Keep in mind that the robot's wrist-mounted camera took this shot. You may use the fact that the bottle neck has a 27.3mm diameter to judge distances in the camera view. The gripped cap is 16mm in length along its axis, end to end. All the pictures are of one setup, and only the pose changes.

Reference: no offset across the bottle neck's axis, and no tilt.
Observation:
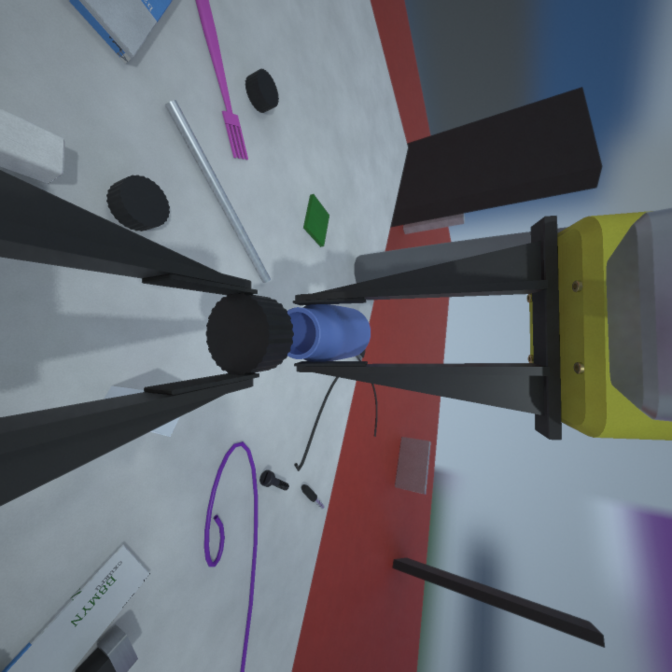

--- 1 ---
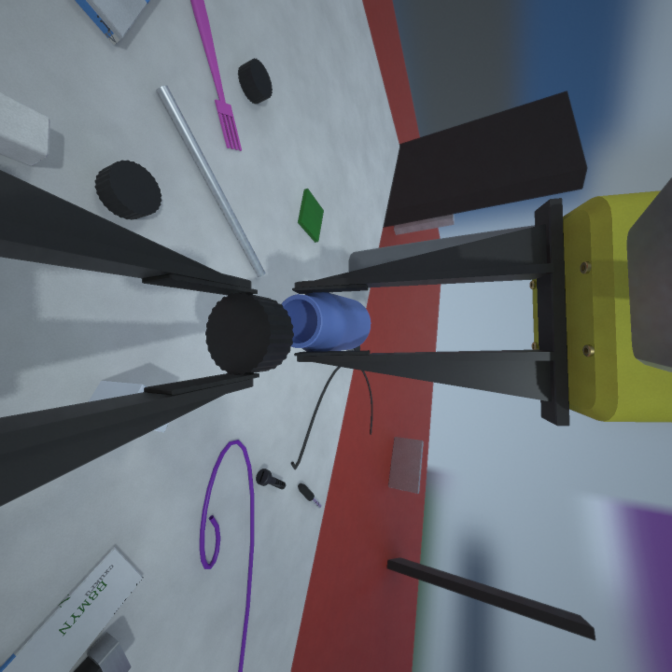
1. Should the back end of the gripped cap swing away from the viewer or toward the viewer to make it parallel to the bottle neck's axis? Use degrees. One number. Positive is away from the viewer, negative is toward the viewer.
0
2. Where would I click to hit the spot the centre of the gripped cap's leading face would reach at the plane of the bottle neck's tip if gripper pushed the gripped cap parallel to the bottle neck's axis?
(290, 333)

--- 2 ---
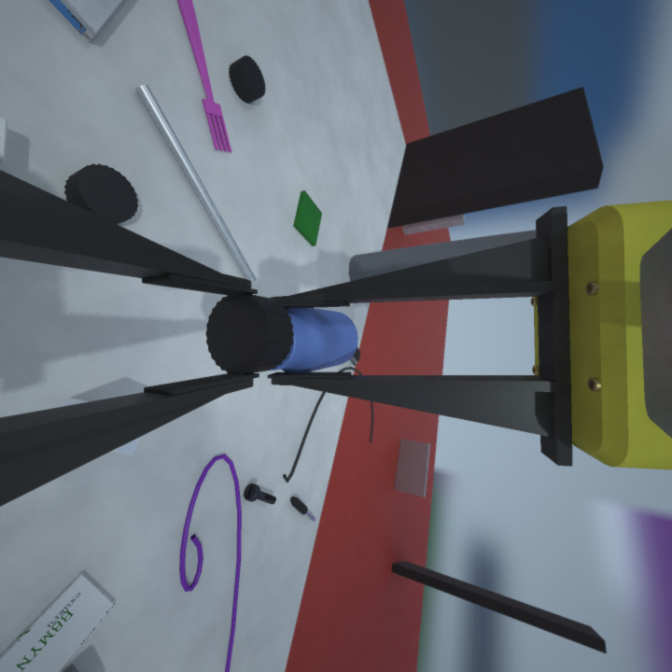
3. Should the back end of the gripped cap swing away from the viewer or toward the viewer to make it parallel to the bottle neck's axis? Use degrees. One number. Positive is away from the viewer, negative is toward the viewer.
0
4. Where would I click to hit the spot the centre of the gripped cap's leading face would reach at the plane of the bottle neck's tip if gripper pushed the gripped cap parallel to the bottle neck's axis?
(271, 334)

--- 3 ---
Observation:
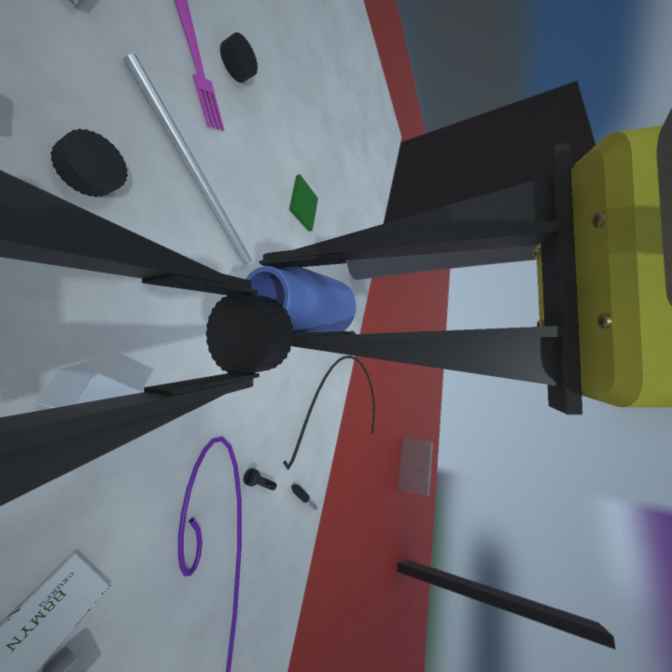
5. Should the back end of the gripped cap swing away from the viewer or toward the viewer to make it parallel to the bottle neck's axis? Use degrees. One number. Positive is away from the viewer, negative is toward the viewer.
0
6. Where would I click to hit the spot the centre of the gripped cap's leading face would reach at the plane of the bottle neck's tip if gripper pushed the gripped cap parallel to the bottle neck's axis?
(263, 333)

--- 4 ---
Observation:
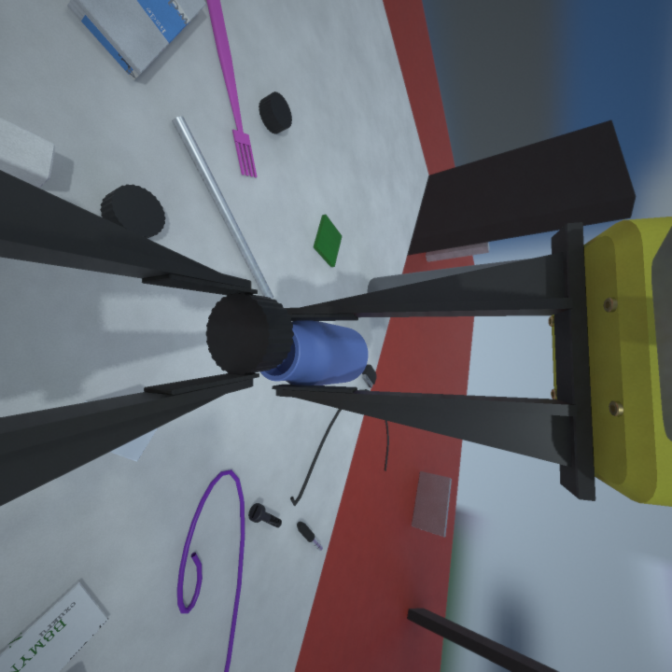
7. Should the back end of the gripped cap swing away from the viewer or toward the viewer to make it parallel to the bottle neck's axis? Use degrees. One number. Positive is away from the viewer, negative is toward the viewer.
+4
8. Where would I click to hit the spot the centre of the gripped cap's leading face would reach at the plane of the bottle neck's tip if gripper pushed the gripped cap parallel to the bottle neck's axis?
(275, 335)

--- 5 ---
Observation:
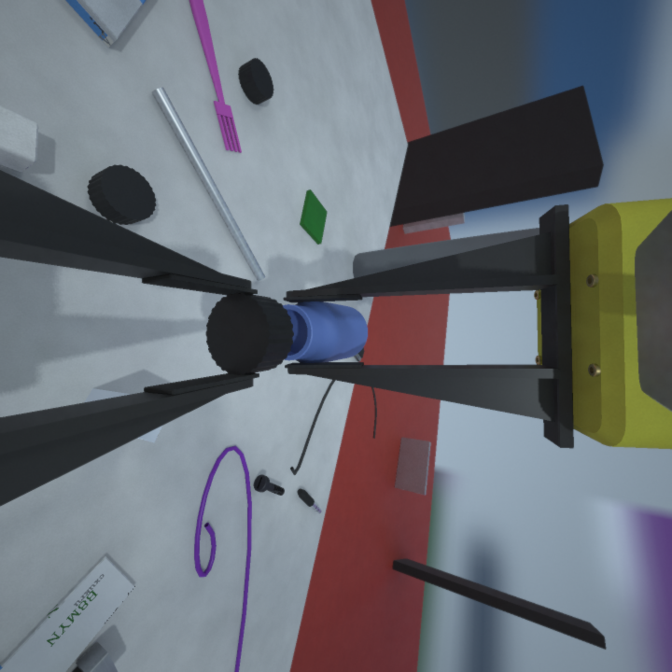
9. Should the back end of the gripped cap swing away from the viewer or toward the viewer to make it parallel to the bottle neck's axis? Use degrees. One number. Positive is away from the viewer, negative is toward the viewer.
0
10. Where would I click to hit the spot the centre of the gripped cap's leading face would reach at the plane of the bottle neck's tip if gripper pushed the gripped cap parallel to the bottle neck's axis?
(284, 333)

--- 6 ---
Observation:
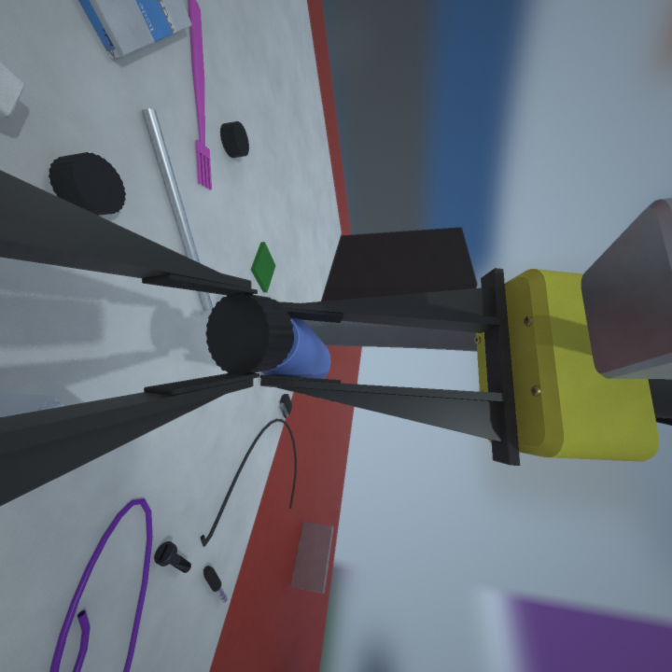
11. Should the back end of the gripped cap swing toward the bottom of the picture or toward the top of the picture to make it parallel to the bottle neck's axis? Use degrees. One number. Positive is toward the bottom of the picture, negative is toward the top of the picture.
-13
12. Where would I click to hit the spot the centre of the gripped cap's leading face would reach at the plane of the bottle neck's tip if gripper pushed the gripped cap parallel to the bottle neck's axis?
(271, 339)

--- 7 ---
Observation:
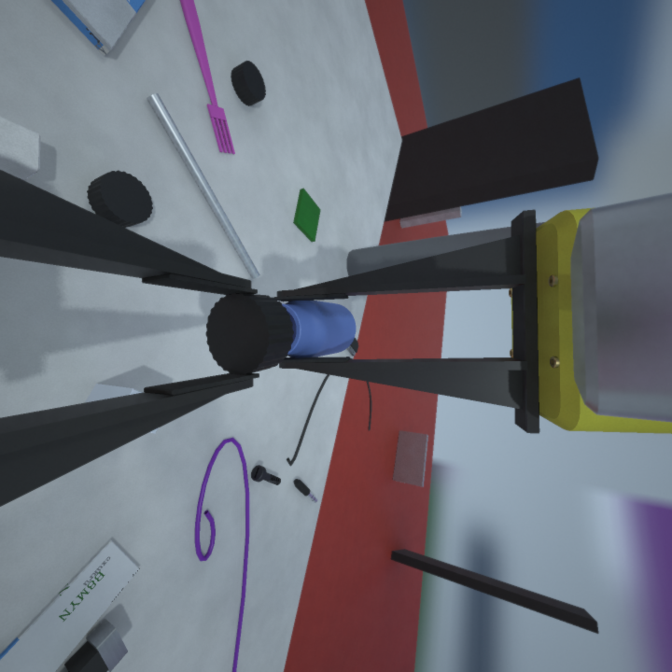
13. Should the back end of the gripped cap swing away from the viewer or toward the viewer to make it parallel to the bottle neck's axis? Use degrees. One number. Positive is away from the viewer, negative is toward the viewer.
-1
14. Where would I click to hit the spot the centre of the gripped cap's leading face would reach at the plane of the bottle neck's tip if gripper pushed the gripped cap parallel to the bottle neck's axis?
(292, 331)
